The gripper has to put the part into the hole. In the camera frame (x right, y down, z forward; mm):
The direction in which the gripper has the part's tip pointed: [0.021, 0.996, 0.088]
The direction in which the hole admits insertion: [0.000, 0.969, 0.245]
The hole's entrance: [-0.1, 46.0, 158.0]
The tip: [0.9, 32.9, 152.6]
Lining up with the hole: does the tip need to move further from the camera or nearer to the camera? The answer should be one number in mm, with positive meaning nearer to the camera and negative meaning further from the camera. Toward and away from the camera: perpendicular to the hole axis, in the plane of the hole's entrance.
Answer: -2.1
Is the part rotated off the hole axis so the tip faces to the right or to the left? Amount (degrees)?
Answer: 1° right
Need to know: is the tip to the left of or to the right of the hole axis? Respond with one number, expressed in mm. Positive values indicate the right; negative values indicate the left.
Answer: 1.0
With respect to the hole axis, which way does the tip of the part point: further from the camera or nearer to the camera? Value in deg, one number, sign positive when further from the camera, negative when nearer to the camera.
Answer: -9
